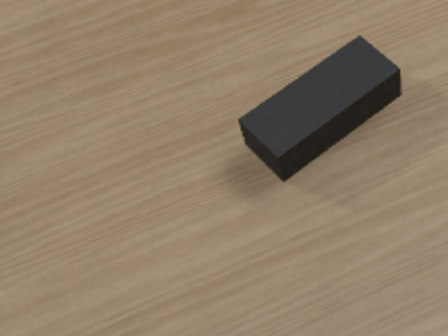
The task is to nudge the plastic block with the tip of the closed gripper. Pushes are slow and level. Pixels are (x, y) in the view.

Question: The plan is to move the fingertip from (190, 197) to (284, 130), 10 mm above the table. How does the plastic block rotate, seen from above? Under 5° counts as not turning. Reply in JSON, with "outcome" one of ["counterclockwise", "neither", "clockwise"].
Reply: {"outcome": "neither"}
